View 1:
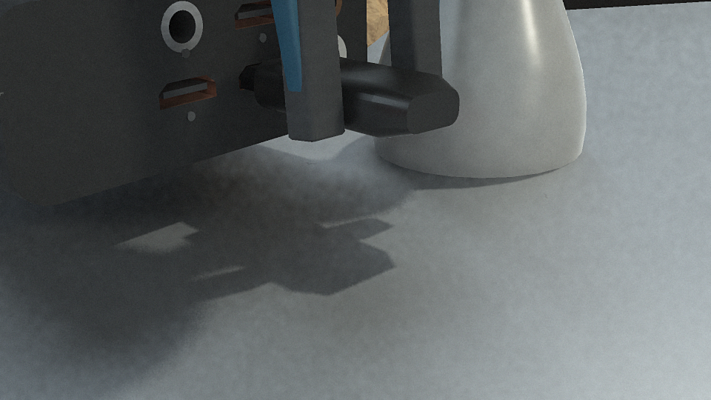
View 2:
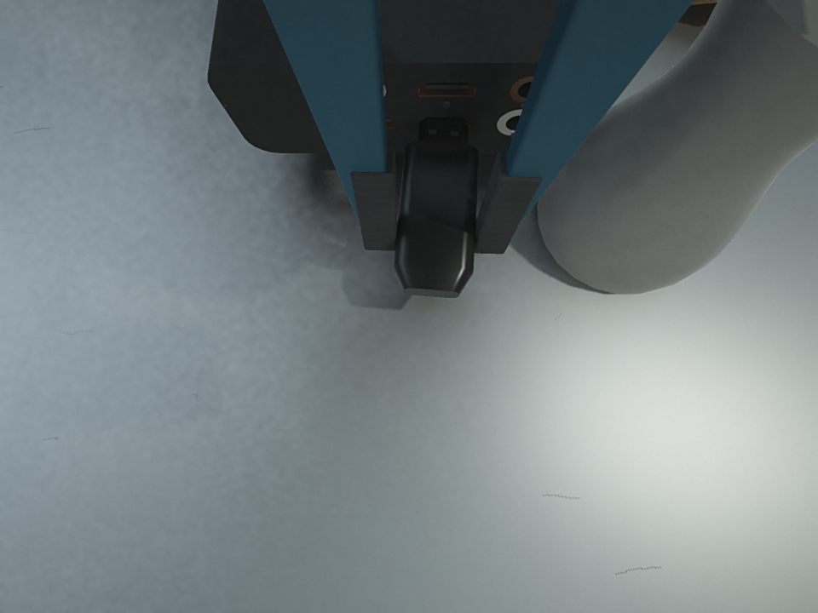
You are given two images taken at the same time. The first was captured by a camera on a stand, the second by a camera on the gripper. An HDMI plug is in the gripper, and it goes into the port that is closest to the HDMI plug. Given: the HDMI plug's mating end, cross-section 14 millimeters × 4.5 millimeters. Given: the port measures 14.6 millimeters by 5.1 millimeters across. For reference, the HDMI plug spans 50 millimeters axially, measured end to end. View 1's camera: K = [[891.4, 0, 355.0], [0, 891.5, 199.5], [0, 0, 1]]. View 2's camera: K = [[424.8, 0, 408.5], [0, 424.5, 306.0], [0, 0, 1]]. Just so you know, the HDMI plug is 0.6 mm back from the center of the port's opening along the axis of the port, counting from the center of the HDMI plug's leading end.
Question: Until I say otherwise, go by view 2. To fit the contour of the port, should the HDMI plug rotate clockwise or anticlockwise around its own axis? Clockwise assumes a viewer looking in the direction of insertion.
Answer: Anticlockwise

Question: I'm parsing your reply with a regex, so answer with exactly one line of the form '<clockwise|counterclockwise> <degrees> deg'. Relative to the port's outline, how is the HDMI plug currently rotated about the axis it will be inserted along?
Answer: clockwise 2 deg

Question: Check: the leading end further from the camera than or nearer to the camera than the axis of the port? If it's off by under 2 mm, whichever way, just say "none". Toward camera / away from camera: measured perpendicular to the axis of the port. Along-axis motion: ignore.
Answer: none

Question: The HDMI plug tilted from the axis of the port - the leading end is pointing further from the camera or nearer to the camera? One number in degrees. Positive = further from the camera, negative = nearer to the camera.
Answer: 1
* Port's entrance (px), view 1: (263, 73)
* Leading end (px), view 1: (265, 73)
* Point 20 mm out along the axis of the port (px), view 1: (327, 86)
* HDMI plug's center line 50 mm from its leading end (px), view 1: (433, 111)
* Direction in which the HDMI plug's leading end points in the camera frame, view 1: [-0.69, -0.24, 0.68]
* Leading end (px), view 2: (443, 124)
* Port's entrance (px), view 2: (444, 122)
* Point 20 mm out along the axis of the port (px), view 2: (444, 186)
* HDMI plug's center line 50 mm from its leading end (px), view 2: (431, 292)
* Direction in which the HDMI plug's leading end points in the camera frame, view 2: [0.08, -0.97, 0.22]
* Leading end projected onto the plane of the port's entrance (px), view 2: (444, 122)
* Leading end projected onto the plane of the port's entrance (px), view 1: (263, 73)

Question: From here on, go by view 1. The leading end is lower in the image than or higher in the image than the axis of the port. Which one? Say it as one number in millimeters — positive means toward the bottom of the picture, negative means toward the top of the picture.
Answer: 0.0

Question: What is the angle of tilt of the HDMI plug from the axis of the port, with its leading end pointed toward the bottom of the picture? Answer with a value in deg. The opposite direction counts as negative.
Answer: -1

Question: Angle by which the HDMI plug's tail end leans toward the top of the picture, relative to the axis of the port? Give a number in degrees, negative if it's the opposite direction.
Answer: -1
